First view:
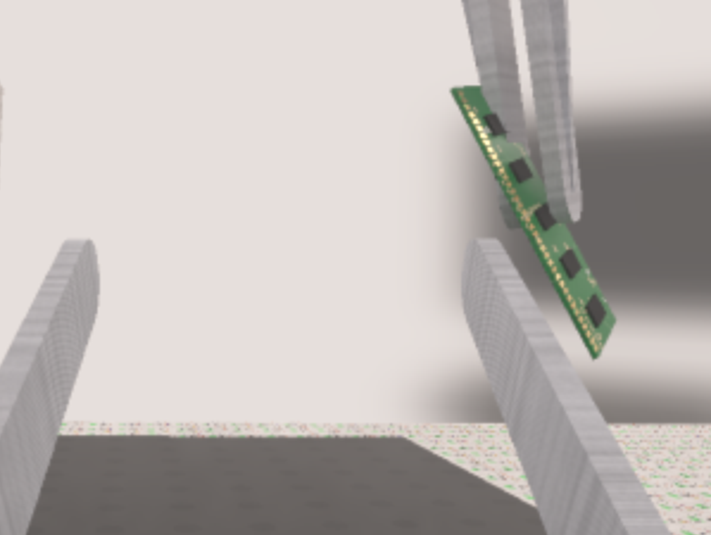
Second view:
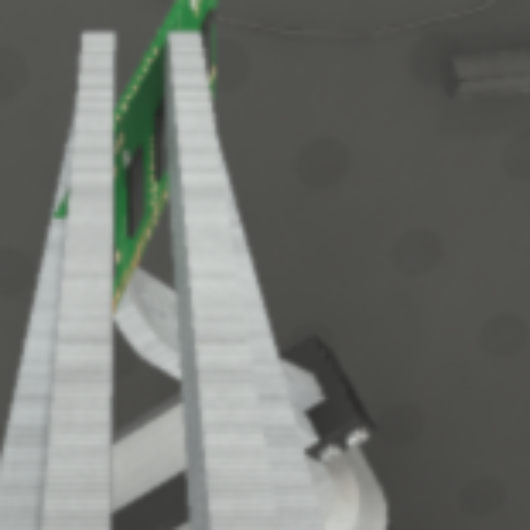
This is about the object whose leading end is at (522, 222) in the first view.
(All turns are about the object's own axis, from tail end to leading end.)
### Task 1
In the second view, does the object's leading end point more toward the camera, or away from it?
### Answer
Away

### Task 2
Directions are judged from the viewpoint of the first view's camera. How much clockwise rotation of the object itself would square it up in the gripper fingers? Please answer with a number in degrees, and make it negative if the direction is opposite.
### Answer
19

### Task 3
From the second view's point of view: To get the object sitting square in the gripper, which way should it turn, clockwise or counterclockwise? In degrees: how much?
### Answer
19 degrees counterclockwise

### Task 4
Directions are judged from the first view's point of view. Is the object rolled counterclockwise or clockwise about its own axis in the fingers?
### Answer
Counterclockwise

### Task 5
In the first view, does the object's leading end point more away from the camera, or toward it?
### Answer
Toward

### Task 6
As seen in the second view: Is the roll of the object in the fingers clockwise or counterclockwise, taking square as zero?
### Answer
Clockwise
